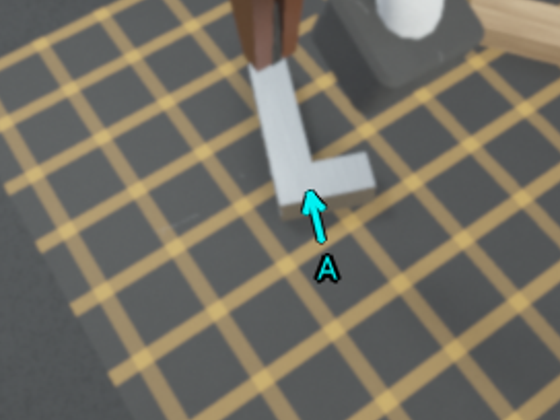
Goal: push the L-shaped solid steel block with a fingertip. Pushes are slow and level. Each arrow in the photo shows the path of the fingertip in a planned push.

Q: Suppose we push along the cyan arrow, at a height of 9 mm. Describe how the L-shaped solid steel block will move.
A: It slides along with almost no turn.
